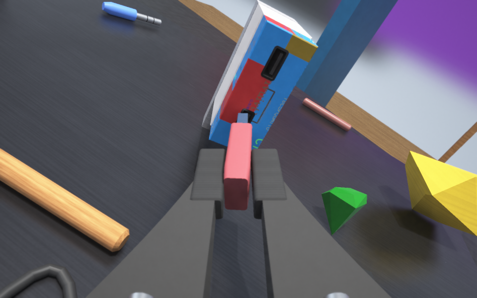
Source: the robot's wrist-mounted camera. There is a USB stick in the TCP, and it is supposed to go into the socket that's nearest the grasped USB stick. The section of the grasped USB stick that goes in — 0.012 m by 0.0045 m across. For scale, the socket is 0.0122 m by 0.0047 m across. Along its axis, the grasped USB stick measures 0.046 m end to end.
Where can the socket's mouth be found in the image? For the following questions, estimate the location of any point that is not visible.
(242, 122)
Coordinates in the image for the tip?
(242, 124)
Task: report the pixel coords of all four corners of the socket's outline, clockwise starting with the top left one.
(244, 109), (253, 113), (241, 135), (232, 131)
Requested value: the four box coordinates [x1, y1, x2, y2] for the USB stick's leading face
[238, 112, 248, 135]
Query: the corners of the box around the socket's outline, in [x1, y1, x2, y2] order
[232, 109, 253, 135]
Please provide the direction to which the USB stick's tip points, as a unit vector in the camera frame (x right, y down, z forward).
[0.06, -0.58, 0.81]
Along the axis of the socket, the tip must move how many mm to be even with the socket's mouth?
1.5 mm
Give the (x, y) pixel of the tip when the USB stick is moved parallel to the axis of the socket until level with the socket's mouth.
(242, 122)
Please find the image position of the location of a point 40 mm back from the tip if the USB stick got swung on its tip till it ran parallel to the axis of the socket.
(244, 178)
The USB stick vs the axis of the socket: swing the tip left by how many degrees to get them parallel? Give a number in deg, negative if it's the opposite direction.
4
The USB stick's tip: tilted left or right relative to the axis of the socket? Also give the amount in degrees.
Right, 4 degrees
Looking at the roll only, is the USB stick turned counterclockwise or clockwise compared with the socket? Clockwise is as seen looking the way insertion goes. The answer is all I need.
Counterclockwise
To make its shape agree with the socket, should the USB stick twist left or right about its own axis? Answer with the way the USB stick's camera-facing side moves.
Right
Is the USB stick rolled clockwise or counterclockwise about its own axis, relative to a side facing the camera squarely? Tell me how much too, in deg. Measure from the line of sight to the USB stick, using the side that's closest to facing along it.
Counterclockwise, 5 degrees
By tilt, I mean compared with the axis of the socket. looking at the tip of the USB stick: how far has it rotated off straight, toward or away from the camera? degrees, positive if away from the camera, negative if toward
-3°
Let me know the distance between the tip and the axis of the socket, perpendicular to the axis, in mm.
0.1 mm
